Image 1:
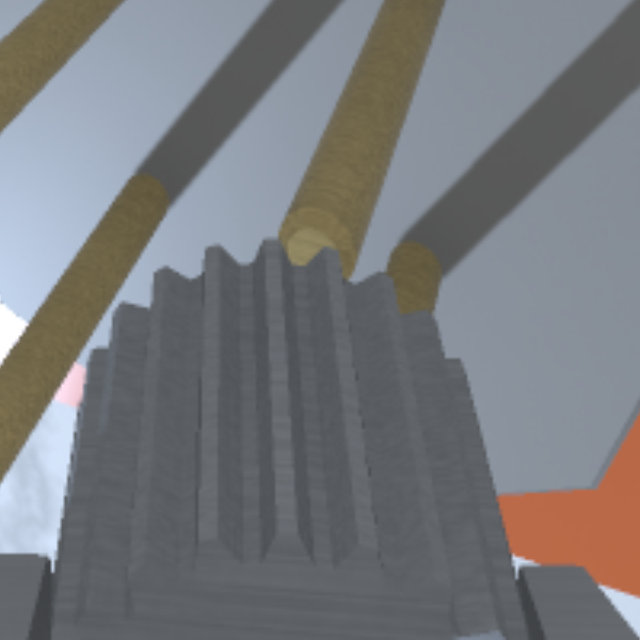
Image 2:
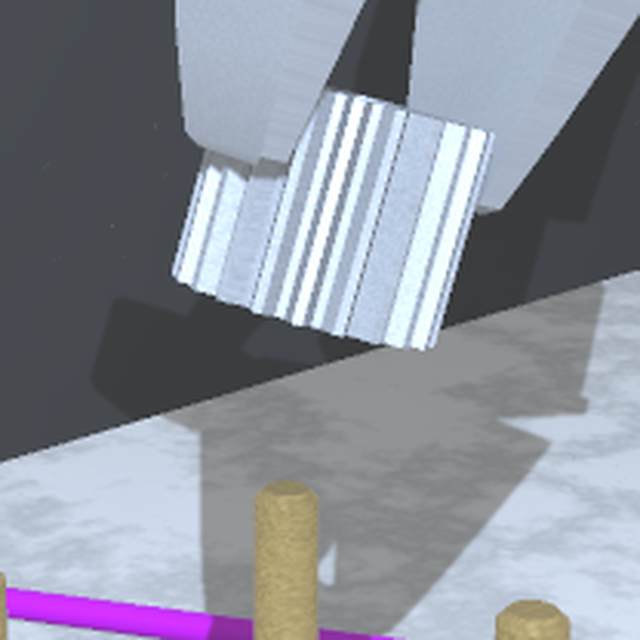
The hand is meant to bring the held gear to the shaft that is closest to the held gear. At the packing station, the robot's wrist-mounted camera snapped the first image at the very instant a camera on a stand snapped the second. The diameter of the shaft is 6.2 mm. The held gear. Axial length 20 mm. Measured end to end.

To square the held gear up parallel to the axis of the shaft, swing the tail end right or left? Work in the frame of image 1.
Left

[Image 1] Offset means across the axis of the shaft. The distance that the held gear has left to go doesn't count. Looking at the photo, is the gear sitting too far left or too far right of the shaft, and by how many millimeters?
Too far right, 2 mm

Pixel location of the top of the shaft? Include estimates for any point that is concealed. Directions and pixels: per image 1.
(313, 256)

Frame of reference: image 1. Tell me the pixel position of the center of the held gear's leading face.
(275, 429)

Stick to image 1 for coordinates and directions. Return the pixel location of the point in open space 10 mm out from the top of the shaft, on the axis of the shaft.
(279, 342)

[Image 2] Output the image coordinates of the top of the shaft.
(286, 488)

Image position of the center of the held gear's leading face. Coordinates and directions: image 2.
(302, 309)

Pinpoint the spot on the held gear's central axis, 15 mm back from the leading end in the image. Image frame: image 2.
(346, 154)

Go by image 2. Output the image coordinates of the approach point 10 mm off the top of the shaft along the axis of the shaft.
(286, 388)

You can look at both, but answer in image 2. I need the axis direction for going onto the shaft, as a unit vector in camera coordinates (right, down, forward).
[0.02, 0.96, 0.28]

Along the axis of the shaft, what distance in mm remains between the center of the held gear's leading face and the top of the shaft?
17 mm

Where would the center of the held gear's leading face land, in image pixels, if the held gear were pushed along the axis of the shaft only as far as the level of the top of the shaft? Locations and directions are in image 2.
(301, 484)

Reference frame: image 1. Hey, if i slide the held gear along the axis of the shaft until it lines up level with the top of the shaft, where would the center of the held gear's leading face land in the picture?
(336, 262)
